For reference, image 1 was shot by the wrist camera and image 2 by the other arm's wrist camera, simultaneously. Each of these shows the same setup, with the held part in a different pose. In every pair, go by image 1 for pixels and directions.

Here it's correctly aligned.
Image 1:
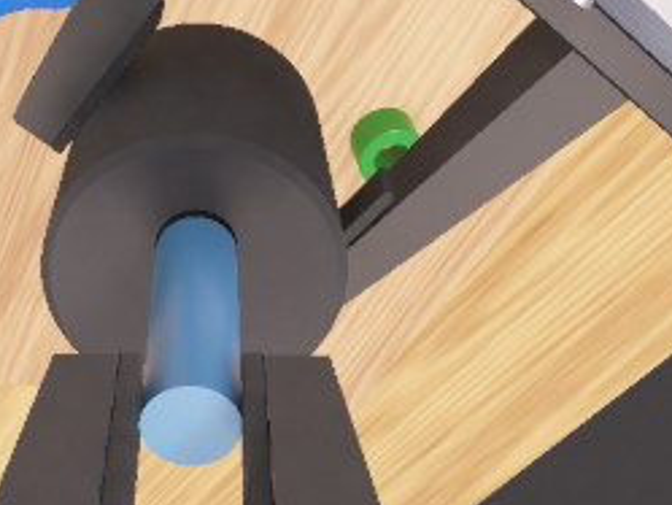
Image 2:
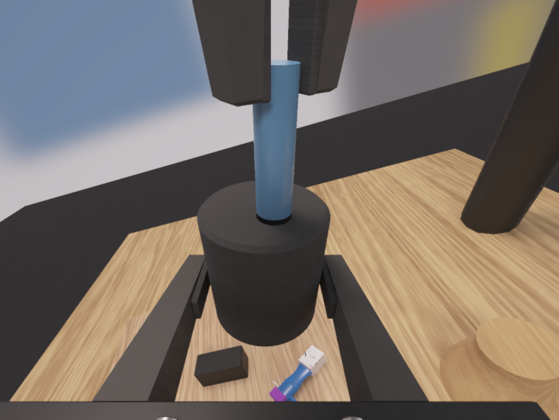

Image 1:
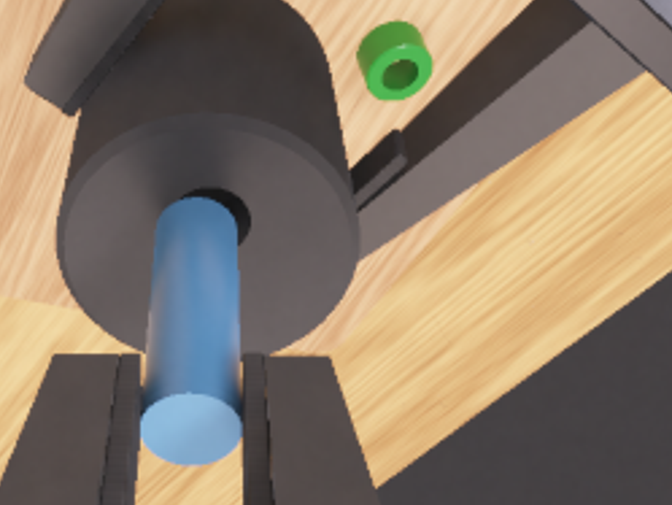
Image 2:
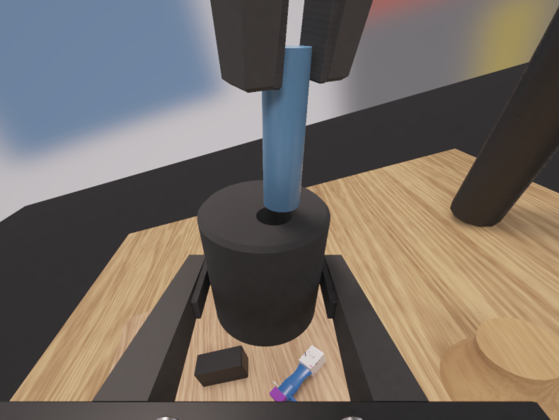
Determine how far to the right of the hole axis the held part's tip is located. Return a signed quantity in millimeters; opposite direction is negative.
-1.8
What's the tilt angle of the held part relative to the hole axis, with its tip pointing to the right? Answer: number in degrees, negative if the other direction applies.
0
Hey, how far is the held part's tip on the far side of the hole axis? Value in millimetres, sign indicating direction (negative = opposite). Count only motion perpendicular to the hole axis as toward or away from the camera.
-1.2
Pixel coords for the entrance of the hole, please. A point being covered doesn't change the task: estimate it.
[210, 222]
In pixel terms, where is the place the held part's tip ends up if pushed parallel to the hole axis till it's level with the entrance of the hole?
[197, 214]
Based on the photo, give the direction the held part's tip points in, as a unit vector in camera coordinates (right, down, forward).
[0.02, -0.65, 0.76]

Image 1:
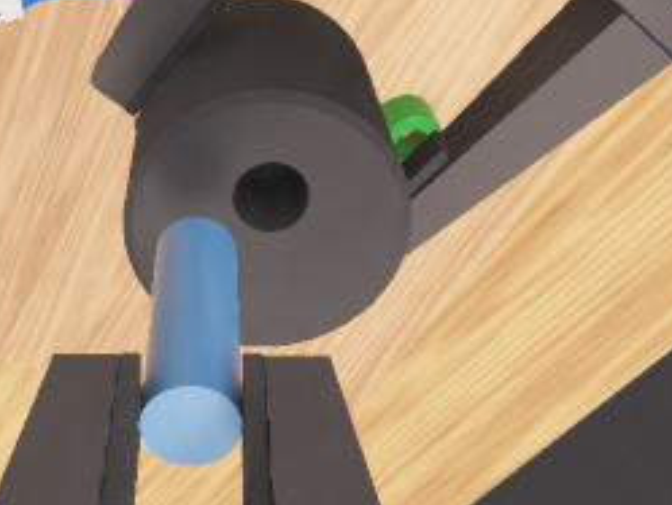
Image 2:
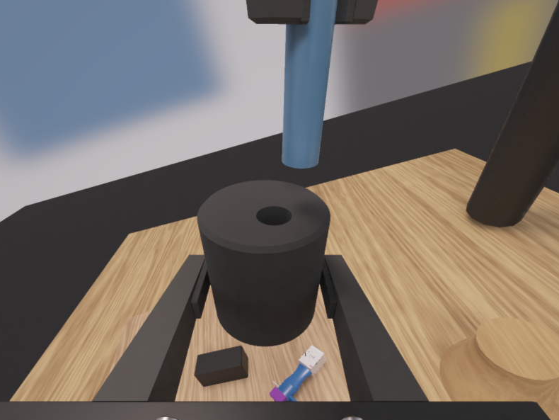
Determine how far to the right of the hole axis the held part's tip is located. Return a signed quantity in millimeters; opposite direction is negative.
-10.3
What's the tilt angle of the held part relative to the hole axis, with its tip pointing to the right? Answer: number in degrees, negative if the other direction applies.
0
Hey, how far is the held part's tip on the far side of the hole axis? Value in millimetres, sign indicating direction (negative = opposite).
0.7
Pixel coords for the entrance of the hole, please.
[271, 197]
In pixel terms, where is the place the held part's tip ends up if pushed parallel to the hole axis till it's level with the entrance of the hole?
[197, 205]
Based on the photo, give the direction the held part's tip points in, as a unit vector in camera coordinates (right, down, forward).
[0.02, -0.57, 0.82]
